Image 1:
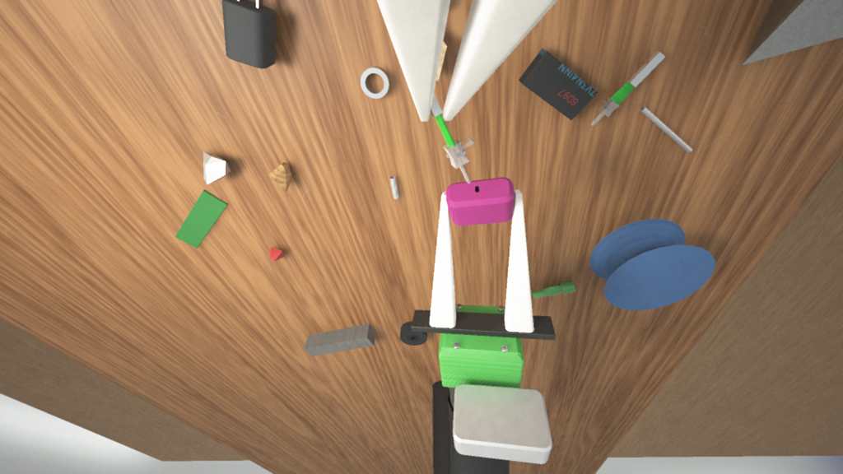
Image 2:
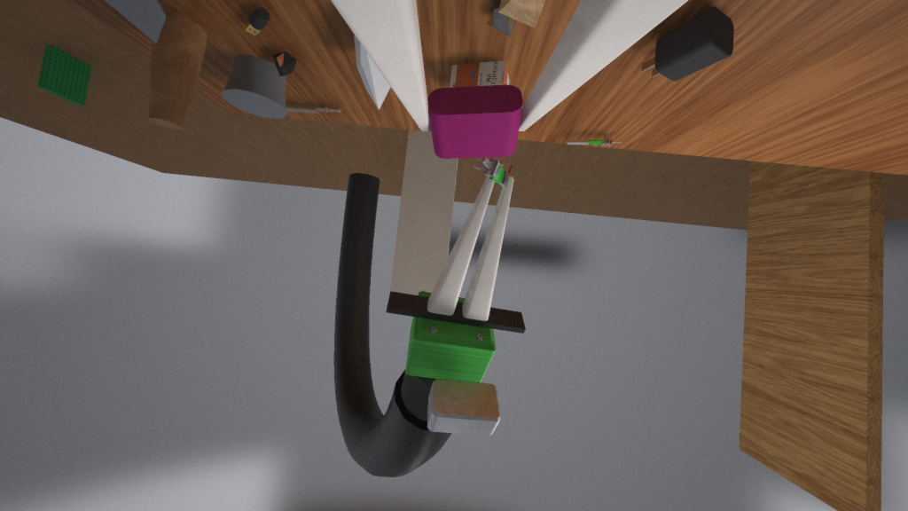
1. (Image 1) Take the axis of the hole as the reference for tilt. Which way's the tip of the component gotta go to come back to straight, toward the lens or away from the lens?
Away

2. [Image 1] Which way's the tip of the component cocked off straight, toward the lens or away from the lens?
Toward

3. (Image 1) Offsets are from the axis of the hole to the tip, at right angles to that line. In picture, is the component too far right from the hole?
No

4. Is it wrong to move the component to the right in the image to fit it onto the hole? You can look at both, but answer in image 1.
No

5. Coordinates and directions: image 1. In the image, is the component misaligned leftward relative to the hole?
Yes

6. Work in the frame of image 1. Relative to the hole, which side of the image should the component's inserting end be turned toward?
Left

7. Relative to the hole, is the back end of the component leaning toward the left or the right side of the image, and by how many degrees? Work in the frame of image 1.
Toward the left side, 13 degrees
